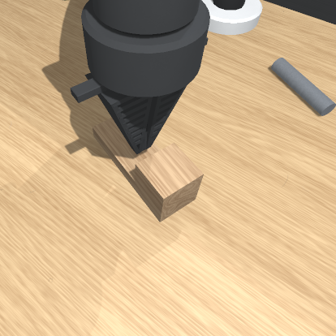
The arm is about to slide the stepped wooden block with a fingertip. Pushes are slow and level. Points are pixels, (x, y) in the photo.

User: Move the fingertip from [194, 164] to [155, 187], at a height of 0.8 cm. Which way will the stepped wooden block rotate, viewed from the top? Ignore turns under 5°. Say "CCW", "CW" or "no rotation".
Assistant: CW
